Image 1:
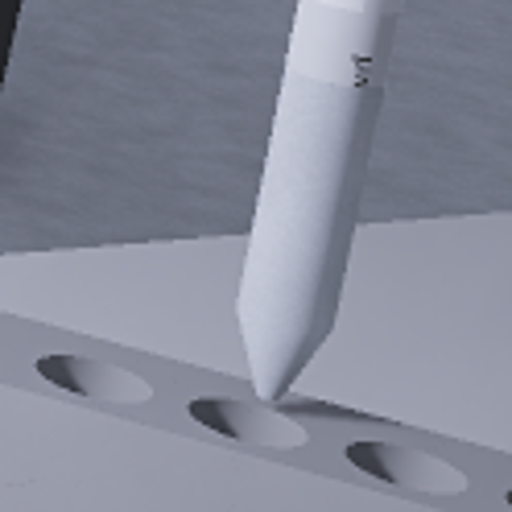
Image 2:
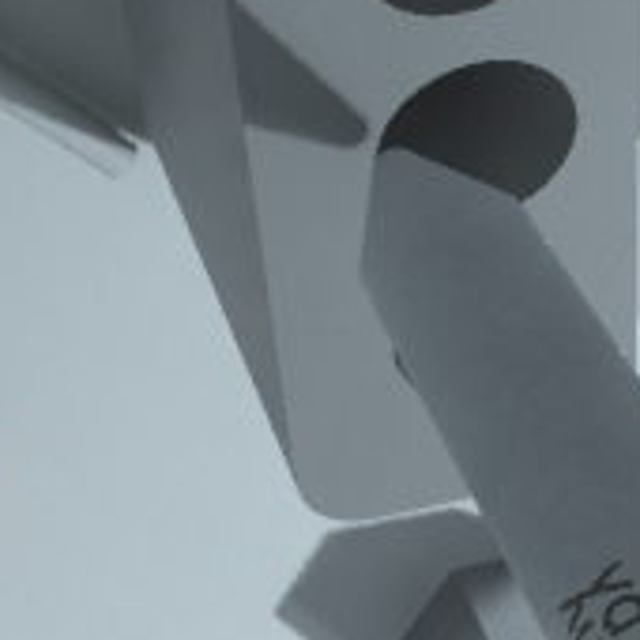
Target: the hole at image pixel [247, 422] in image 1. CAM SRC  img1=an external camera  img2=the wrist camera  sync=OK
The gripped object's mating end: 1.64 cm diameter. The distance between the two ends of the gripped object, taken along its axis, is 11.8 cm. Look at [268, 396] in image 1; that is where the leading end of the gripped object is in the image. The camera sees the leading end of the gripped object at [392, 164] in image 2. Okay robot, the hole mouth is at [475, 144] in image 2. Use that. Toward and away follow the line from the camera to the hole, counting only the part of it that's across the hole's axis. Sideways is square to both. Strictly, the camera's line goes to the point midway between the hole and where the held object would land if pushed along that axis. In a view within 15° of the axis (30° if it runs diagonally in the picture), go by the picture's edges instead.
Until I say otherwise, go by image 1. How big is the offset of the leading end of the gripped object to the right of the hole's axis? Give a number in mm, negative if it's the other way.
+2.2
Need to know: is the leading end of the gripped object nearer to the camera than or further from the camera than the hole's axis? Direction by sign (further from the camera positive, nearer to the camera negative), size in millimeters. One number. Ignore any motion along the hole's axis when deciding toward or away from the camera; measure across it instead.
+9.0
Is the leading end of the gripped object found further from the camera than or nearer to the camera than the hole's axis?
further
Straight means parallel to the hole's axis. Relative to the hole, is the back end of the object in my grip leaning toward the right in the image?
No
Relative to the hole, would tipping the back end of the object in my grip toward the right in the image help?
Yes
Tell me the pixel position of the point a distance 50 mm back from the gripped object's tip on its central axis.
[326, 120]
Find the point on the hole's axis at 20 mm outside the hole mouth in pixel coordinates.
[276, 313]
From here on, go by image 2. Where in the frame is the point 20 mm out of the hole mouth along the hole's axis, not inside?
[555, 259]
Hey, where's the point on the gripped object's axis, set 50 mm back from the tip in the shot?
[611, 531]
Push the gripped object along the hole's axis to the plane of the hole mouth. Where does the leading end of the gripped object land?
[384, 151]
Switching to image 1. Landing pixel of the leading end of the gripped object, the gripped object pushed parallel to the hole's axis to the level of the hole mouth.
[264, 409]
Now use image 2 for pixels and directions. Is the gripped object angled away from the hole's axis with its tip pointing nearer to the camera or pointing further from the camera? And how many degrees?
nearer, 3 deg
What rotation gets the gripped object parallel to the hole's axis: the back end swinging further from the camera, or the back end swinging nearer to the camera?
nearer
